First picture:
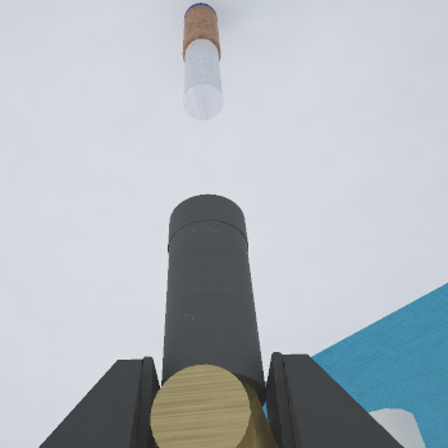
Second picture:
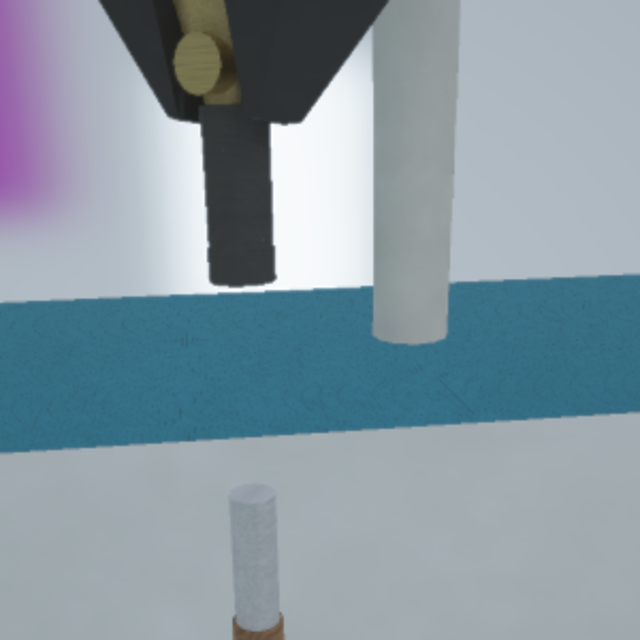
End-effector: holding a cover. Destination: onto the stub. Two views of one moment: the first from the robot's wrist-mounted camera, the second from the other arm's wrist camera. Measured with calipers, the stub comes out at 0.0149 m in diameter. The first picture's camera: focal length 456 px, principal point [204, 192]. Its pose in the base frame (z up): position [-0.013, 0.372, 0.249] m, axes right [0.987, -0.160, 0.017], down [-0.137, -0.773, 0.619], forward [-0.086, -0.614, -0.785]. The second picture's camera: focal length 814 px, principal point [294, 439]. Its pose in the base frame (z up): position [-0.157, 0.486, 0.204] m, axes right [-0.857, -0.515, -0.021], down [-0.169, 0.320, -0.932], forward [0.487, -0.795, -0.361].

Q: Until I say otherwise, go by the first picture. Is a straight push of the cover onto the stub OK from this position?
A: Yes. It's lined up and straight, so push it straight on.
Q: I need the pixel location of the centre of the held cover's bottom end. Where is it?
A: [207, 223]
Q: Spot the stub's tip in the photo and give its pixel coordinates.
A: [203, 102]
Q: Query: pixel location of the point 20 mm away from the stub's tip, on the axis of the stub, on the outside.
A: [204, 130]
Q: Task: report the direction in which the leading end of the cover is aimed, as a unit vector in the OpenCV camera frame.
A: [-0.02, -0.62, 0.79]
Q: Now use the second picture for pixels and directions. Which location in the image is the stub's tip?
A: [252, 493]
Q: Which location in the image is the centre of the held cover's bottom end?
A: [242, 281]
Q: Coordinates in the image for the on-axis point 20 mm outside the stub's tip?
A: [249, 434]
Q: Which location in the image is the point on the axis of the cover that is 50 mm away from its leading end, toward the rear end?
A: [234, 91]
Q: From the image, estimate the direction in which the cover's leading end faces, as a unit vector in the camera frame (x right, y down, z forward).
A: [0.02, 0.93, 0.36]
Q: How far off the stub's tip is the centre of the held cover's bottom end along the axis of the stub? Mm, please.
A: 67 mm
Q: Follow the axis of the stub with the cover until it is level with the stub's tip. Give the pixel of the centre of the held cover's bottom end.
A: [252, 493]
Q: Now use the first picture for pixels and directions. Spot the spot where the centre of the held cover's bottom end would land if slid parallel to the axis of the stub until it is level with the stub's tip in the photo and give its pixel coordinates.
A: [203, 102]
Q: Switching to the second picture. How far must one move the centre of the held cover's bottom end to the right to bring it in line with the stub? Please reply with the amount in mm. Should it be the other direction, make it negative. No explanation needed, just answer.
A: 0
